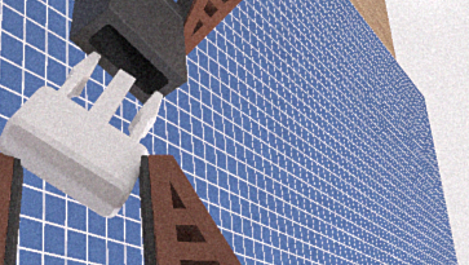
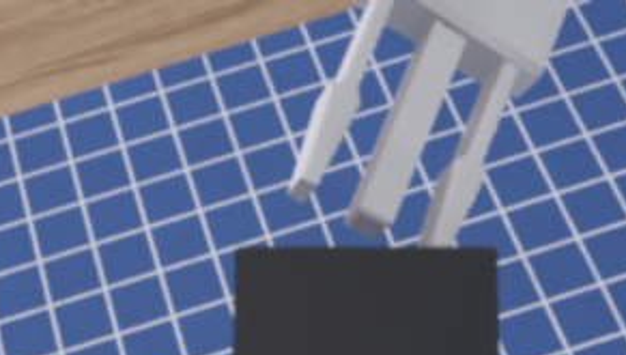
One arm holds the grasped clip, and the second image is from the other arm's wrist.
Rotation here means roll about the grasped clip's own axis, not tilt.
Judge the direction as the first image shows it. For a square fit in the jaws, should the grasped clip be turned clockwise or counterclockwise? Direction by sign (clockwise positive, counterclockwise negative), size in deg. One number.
-26

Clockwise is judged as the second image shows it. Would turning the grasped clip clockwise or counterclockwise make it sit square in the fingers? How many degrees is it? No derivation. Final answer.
26 degrees clockwise

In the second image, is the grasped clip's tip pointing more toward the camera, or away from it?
toward
